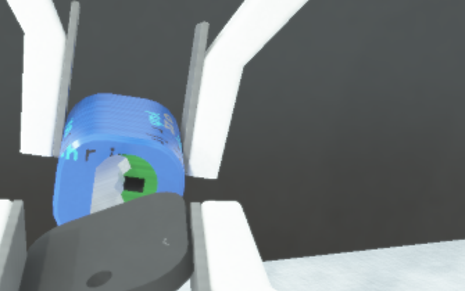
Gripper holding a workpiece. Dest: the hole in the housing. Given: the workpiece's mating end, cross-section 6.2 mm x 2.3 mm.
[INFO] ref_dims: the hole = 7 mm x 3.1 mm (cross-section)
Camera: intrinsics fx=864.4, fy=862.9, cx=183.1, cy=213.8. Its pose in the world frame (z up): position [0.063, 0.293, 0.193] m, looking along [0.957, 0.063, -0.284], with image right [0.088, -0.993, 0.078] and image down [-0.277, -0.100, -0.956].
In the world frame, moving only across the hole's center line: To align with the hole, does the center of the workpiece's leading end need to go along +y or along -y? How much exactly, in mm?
-y, 2.3 mm

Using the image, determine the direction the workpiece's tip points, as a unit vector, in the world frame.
[0.97, 0.14, 0.20]

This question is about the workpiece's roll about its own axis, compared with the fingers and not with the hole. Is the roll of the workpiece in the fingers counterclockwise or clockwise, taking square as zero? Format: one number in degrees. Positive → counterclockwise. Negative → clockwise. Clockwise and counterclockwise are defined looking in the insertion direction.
22

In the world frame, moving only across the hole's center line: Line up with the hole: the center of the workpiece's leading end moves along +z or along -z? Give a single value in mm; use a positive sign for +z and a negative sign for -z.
-4.7

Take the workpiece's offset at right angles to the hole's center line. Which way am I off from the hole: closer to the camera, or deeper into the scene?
Closer to the camera.

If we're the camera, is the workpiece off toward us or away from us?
toward us

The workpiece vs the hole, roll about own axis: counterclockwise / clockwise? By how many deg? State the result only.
counterclockwise, 30 degrees

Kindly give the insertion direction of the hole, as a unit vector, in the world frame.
[0.97, 0.15, 0.18]
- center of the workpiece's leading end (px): (114, 161)
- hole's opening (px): (126, 183)
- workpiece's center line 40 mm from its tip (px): (104, 272)
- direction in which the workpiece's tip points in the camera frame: [-0.04, -0.47, 0.88]

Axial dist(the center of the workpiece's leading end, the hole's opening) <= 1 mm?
yes
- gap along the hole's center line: 0.7 mm
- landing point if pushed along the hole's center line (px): (114, 159)
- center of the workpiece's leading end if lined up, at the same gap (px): (126, 184)
